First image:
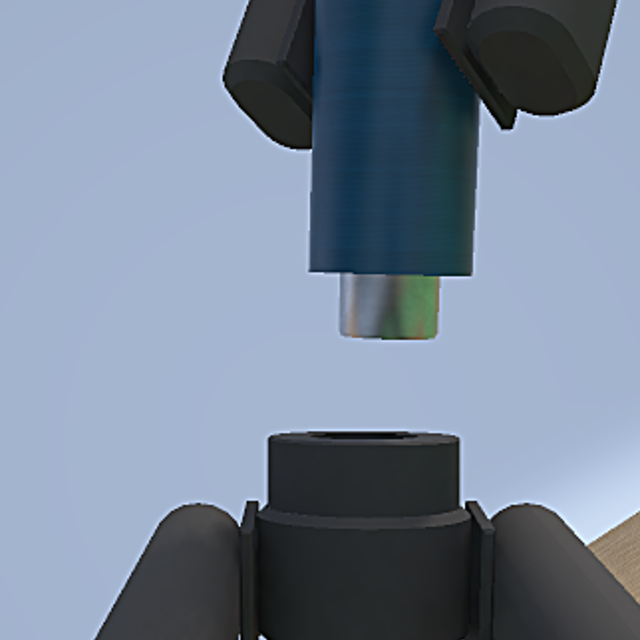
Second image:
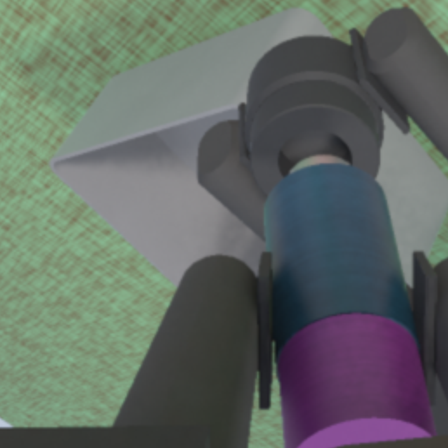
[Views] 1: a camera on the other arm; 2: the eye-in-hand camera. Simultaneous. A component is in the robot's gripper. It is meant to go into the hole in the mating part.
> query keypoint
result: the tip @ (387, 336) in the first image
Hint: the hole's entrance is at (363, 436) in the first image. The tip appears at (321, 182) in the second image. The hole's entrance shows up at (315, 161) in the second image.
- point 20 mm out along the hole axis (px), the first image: (364, 291)
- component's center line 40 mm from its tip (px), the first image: (398, 41)
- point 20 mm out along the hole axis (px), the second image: (316, 221)
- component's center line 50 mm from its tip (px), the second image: (352, 387)
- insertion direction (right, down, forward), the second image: [-0.03, -0.58, 0.82]
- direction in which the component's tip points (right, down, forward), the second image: [-0.10, -0.62, 0.78]
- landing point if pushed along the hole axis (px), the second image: (319, 143)
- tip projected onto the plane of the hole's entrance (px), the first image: (387, 434)
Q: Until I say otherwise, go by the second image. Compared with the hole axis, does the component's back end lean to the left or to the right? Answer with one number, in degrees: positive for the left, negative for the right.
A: -4.1
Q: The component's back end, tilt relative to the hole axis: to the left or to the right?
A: right
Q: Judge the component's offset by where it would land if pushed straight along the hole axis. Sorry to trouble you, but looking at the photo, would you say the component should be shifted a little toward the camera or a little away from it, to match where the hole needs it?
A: away
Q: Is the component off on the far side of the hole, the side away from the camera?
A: No
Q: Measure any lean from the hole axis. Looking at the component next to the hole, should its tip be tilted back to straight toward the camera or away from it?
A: Its tip should be tilted back away from the camera.
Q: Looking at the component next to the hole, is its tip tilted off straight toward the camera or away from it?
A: Its tip is tilted off toward the camera.
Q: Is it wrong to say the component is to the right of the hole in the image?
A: No
